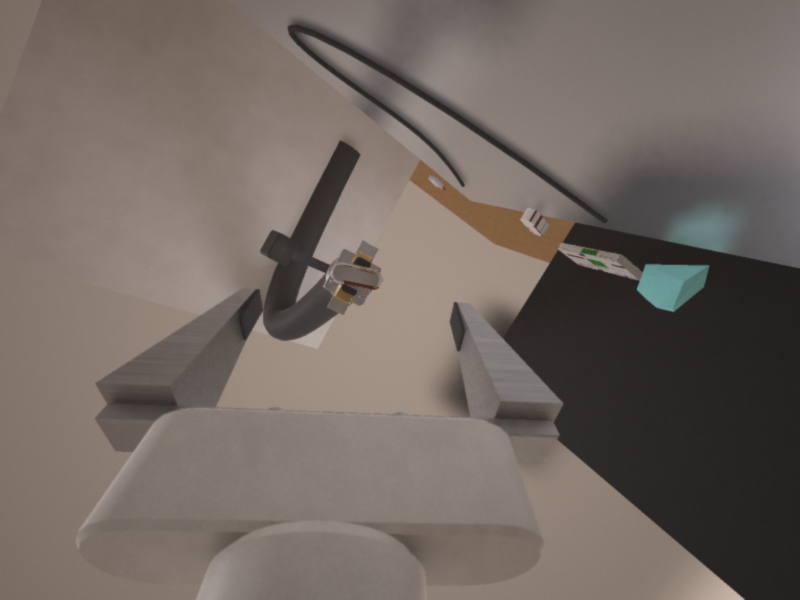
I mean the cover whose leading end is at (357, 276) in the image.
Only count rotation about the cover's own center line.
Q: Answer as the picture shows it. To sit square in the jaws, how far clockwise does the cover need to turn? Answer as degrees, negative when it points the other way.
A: +16
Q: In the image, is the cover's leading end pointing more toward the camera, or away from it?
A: toward
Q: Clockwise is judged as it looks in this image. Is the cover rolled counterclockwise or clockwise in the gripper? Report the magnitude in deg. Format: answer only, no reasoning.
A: counterclockwise, 16°
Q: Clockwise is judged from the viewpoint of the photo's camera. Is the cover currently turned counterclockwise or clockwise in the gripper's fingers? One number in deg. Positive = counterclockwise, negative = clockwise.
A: +16
